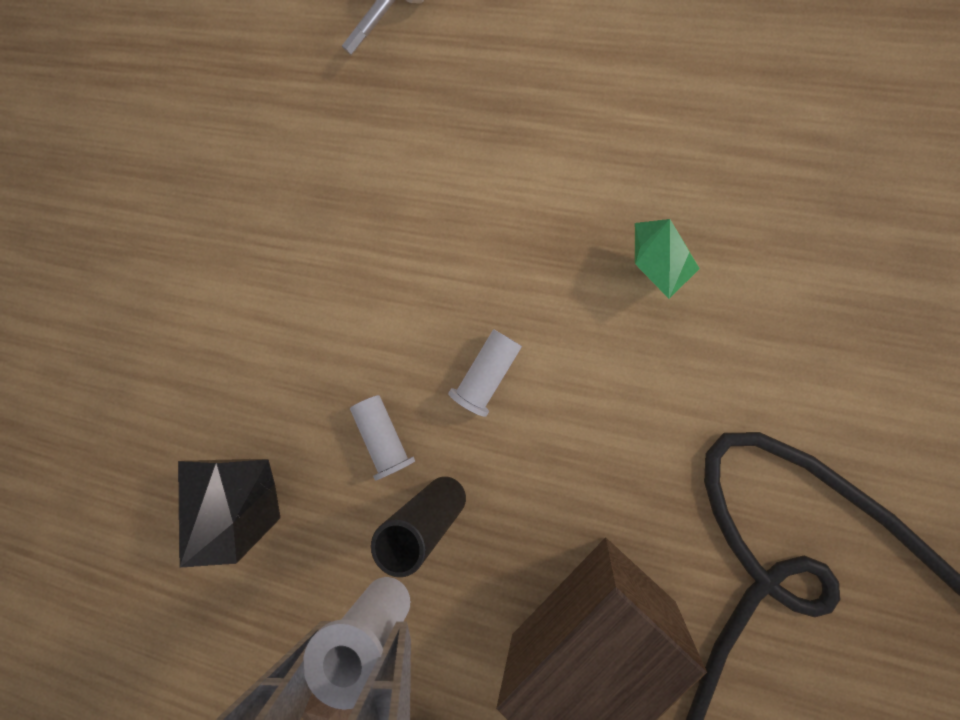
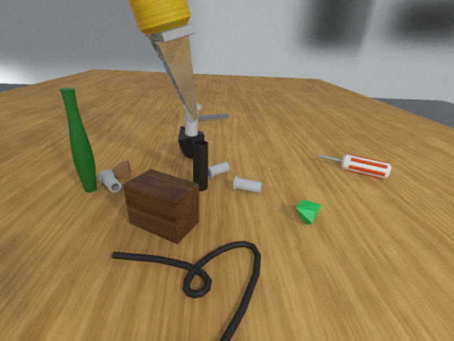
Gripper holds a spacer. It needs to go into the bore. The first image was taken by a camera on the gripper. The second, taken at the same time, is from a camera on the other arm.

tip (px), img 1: [387, 601]
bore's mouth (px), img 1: [397, 549]
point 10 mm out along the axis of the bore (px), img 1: [384, 562]
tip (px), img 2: [191, 133]
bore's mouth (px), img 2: [200, 142]
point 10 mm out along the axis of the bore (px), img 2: [200, 134]
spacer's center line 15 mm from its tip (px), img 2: [191, 120]
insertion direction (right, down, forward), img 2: [-0.05, 0.89, 0.46]
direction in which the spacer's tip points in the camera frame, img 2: [-0.10, 0.86, 0.51]
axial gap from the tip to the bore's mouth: 11 mm
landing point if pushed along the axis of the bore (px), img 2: [191, 143]
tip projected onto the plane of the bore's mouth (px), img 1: [401, 583]
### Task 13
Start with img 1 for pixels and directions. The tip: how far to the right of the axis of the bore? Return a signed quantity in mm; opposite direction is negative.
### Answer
1
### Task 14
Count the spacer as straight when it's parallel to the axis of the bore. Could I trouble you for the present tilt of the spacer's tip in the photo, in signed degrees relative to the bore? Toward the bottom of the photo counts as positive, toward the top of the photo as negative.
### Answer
+2°
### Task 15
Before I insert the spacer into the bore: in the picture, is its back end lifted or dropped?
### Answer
Lifted
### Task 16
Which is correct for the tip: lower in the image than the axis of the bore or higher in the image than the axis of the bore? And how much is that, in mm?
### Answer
lower, 10 mm
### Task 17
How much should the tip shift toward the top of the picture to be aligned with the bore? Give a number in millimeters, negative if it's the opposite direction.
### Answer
10
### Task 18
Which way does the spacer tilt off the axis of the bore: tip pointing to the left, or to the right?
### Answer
left
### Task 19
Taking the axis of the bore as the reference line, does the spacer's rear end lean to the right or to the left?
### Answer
right
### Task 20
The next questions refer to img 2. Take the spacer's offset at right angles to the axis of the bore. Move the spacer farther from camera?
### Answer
Yes
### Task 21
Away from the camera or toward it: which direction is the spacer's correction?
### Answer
Away from the camera.
